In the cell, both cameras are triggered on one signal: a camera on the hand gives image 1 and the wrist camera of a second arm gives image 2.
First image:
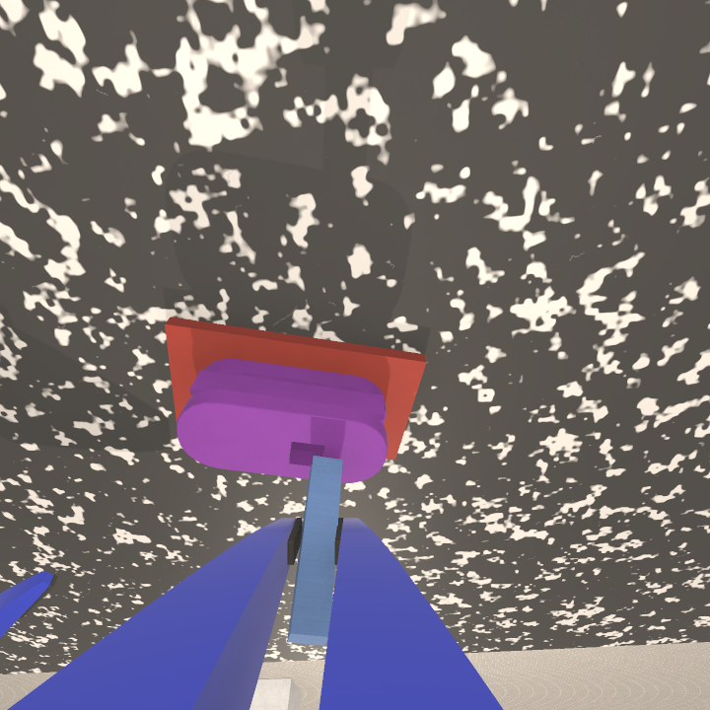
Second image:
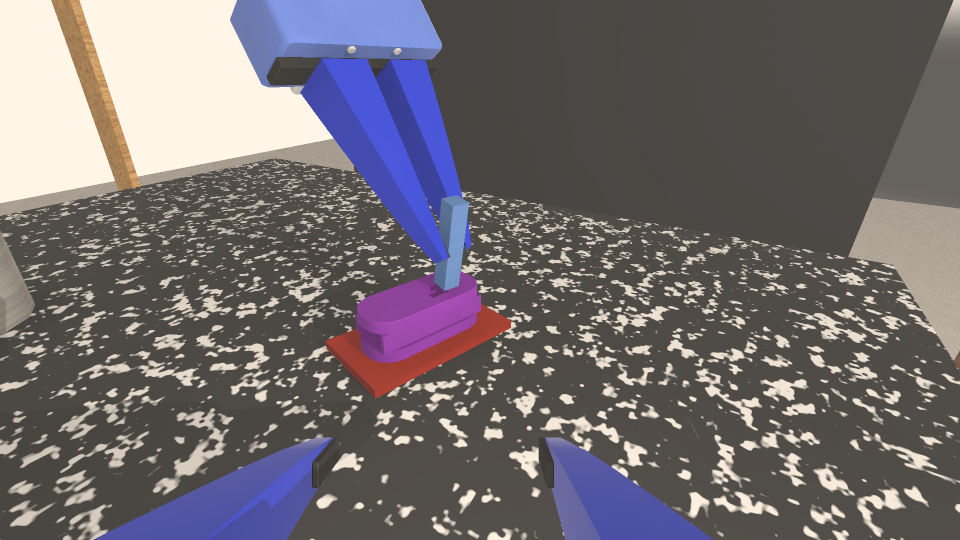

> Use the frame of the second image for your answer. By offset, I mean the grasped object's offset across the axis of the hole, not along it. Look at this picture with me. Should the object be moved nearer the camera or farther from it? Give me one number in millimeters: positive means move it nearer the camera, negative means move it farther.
+4 mm
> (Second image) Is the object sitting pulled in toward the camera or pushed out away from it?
Pushed out away from the camera, 4 mm.
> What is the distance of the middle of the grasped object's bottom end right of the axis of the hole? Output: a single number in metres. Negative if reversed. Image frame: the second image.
0.008
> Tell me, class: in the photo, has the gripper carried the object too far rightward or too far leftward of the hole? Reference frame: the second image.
It has carried it too far rightward.
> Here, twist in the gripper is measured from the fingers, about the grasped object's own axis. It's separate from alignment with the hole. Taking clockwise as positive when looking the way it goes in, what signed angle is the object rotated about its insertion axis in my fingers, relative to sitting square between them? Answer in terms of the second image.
11.8°
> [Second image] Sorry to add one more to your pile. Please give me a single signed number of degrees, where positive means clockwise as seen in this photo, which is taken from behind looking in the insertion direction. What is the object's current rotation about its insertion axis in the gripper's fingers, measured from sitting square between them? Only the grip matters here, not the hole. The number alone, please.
11.8
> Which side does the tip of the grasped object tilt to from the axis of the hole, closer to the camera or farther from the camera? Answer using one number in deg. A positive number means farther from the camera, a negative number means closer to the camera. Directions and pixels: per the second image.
7.5
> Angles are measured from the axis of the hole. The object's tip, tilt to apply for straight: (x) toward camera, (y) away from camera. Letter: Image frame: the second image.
x
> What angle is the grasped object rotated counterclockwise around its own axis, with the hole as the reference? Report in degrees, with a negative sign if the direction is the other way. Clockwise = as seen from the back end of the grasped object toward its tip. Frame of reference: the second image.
-2.6
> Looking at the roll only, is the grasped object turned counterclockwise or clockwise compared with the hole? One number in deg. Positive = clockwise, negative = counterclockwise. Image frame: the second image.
2.6
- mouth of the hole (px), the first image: [306, 454]
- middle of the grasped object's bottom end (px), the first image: [325, 465]
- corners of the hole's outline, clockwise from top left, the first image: [291, 441], [324, 445], [321, 467], [289, 463]
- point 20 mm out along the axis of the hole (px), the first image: [300, 496]
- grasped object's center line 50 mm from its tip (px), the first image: [311, 604]
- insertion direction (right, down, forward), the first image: [0.02, -0.58, 0.82]
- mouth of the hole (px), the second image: [435, 290]
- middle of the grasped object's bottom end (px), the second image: [446, 283]
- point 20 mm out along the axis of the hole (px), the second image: [433, 262]
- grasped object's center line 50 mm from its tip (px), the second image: [453, 215]
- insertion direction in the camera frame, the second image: [-0.01, 0.90, 0.44]
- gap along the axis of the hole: 0.003 m
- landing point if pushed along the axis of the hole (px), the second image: [446, 287]
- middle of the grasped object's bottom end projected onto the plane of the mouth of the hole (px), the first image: [326, 459]
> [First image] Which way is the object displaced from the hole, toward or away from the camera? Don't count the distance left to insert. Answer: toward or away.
away
